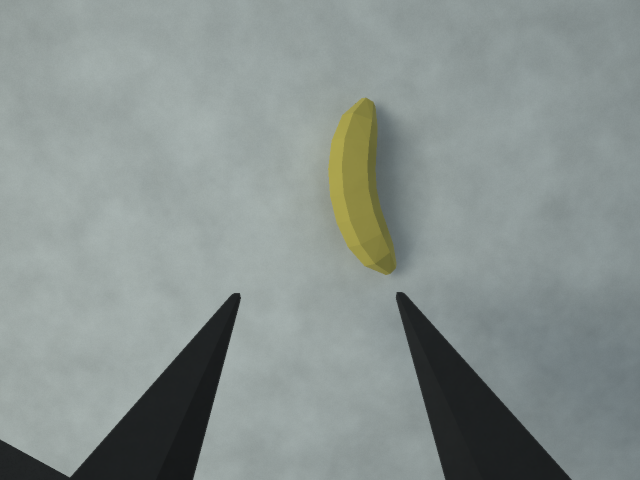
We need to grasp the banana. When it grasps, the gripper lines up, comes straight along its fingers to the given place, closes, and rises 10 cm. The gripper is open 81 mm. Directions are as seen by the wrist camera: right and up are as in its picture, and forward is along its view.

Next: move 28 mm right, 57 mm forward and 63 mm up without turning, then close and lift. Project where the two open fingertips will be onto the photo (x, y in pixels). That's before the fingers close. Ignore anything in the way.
(301, 192) and (412, 192)

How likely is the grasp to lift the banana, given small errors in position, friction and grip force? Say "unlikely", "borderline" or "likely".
likely

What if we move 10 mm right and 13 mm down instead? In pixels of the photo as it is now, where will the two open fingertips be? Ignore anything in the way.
(260, 320) and (415, 319)

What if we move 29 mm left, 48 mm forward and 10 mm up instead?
(217, 266) and (334, 266)

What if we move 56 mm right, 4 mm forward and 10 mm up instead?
(348, 275) and (499, 274)
